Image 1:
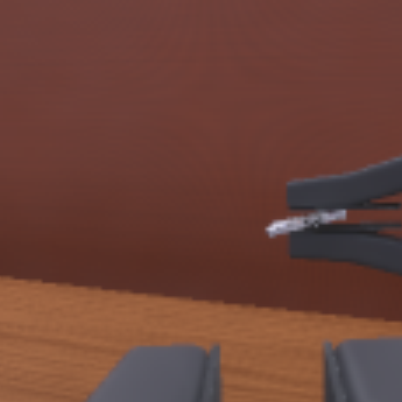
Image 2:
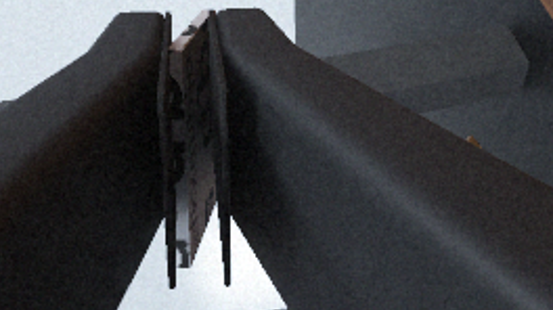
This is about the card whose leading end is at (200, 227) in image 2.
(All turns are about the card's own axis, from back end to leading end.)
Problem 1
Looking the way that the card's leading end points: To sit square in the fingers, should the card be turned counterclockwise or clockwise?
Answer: counterclockwise
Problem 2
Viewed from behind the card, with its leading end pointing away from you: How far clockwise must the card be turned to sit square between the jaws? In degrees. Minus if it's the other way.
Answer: -12.6
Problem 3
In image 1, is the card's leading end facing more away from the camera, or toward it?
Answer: toward
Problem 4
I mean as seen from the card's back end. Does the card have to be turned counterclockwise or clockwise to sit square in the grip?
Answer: counterclockwise
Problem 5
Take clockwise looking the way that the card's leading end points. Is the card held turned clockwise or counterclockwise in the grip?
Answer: clockwise
